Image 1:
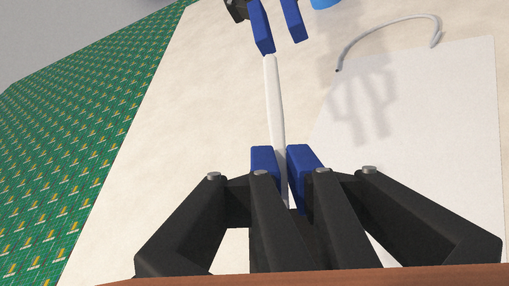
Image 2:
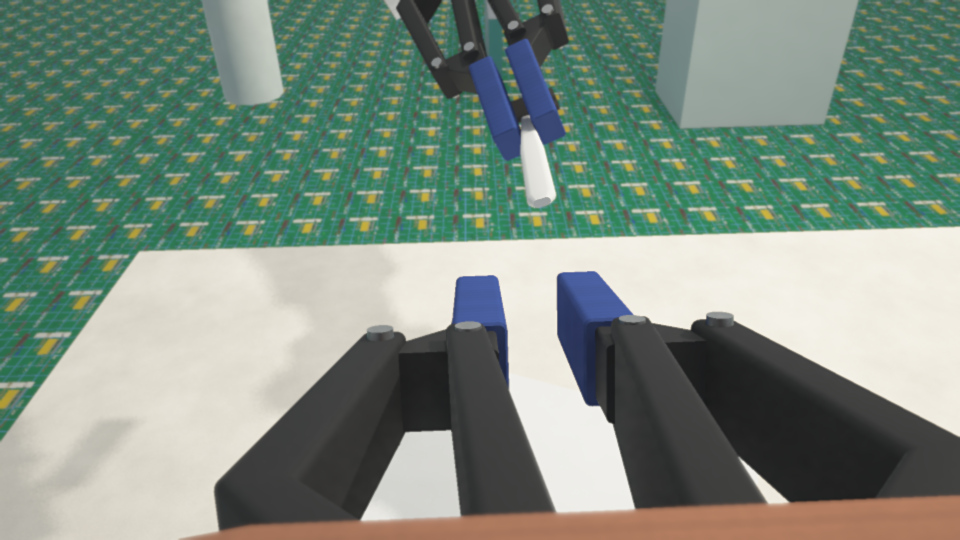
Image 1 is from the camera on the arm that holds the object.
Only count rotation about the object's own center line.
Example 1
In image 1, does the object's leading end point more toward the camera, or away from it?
away
